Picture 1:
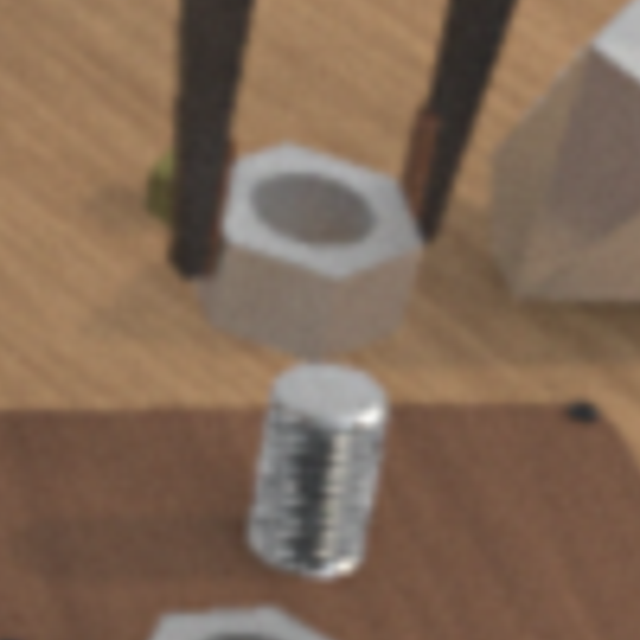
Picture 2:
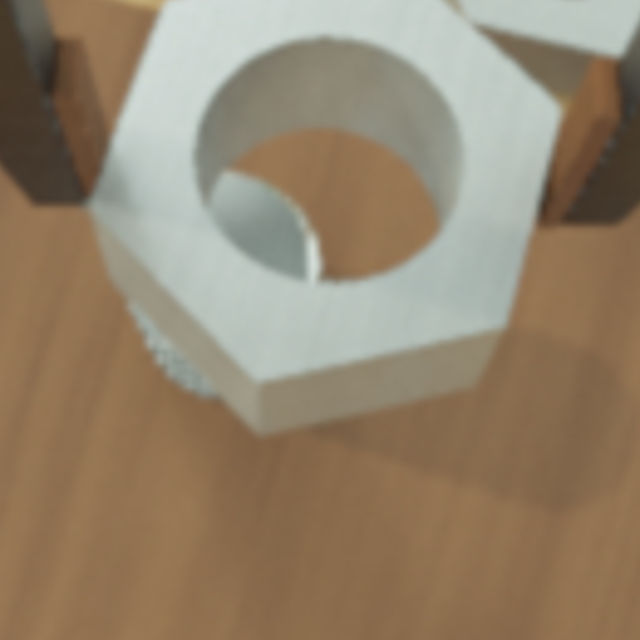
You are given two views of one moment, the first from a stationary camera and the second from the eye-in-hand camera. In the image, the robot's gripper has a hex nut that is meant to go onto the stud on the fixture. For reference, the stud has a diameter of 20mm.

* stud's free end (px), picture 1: (330, 391)
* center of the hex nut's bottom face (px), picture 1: (291, 295)
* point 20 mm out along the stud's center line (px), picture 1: (347, 286)
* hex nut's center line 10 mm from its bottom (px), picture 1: (303, 245)
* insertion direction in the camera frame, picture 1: [-0.09, 0.82, 0.56]
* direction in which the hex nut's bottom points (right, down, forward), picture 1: [-0.15, 0.74, 0.65]
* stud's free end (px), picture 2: (220, 264)
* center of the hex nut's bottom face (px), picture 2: (321, 236)
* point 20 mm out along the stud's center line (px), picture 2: (211, 214)
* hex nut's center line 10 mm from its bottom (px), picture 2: (326, 191)
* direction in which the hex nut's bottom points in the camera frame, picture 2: [0.00, 0.32, 0.95]
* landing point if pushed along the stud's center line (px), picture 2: (315, 281)
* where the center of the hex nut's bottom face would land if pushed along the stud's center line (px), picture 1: (276, 396)
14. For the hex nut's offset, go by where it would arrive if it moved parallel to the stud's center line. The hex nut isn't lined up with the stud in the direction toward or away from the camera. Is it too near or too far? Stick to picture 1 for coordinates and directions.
Too near
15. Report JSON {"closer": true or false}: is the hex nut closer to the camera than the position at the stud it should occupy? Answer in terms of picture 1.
{"closer": true}
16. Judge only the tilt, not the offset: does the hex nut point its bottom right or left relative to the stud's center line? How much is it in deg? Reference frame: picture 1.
4.3° left
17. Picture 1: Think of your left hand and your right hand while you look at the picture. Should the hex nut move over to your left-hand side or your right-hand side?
It should move over to the right-hand side.
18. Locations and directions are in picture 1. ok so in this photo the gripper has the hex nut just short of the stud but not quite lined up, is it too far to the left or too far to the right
too far to the left
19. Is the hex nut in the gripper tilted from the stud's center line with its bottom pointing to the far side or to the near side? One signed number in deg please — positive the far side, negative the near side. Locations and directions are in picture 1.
6.4
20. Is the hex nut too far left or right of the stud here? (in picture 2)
right
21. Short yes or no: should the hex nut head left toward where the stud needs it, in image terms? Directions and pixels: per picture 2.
Yes
